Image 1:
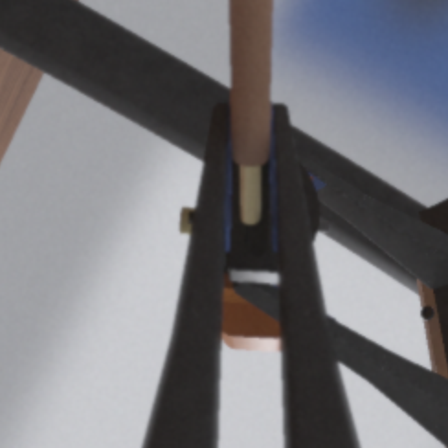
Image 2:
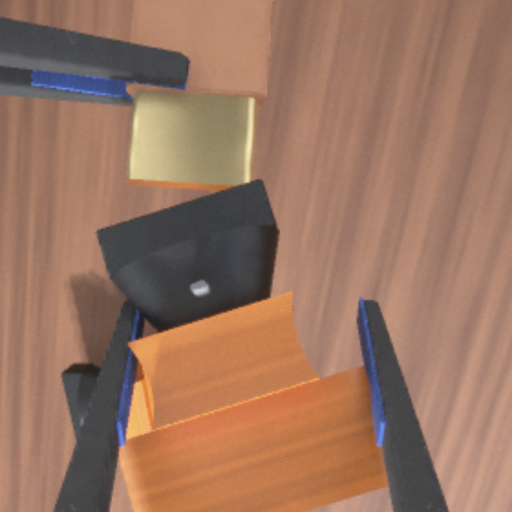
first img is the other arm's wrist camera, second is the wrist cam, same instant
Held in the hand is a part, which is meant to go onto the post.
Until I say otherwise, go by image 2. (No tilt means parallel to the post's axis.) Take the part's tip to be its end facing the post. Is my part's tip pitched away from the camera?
Yes.

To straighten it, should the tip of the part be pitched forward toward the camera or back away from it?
The tip should be pitched forward toward the camera.

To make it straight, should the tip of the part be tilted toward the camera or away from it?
The tip should be tilted 3° toward the camera.

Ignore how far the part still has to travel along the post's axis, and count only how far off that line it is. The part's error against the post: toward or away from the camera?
Toward

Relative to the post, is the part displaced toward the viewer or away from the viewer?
Toward the viewer

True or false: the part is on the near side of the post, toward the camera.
True

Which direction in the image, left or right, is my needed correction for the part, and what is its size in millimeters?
Right, 0.7 mm

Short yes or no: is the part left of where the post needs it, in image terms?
Yes

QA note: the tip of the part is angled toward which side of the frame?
Left

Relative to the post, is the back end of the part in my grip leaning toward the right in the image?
Yes
